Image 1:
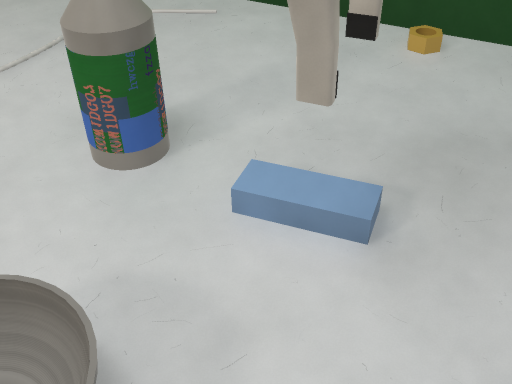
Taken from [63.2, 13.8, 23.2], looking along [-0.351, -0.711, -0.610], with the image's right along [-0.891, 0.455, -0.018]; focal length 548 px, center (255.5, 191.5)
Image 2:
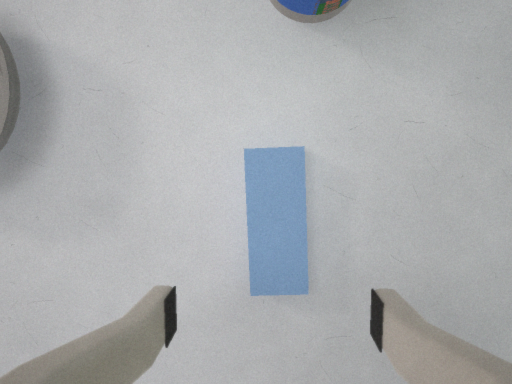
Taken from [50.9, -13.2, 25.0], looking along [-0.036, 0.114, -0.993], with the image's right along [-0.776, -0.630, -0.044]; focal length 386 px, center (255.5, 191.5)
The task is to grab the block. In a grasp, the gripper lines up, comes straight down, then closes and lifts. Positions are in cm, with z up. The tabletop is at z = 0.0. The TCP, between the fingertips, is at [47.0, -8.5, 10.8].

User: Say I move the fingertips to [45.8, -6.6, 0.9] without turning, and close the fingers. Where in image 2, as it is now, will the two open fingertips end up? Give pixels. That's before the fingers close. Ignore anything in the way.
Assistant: [212, 278] and [327, 280]

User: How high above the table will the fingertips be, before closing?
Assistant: 0.9 cm

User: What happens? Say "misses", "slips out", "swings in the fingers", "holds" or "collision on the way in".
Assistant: holds

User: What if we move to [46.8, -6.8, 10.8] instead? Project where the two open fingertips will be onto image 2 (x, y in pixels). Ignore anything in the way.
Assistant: [155, 342] and [346, 346]

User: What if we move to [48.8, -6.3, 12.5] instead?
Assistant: [88, 343] and [302, 347]

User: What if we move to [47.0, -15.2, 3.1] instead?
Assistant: [282, 164] and [415, 164]

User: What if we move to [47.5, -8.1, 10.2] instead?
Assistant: [166, 301] and [352, 304]
